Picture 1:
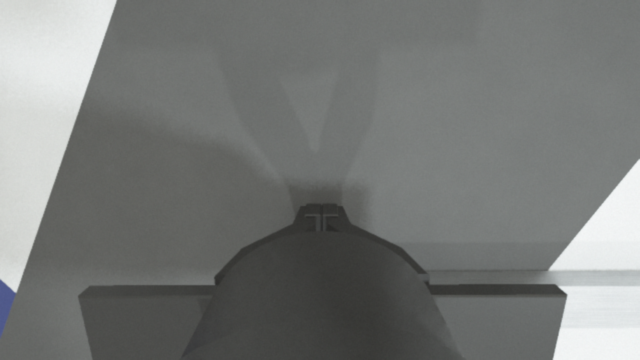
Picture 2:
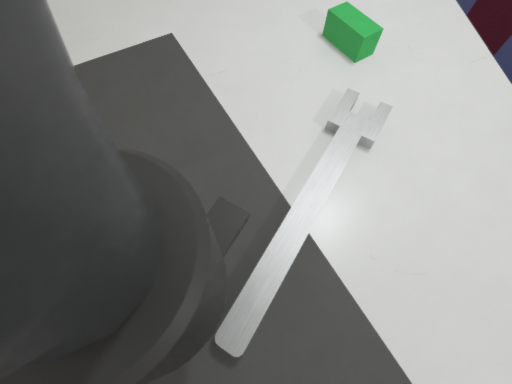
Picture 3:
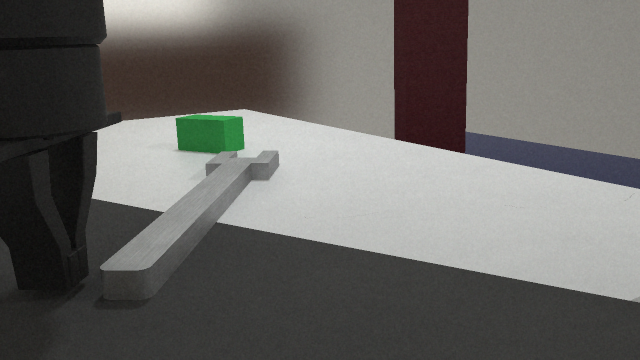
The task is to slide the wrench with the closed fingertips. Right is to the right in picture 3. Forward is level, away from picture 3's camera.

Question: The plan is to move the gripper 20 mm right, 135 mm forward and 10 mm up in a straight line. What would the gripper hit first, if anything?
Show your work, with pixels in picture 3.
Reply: Path of the gripper's tip: (54, 280) to (168, 187)
Height above the table: 4 mm to 14 mm
Nothing is in the way.
Answer: Nothing
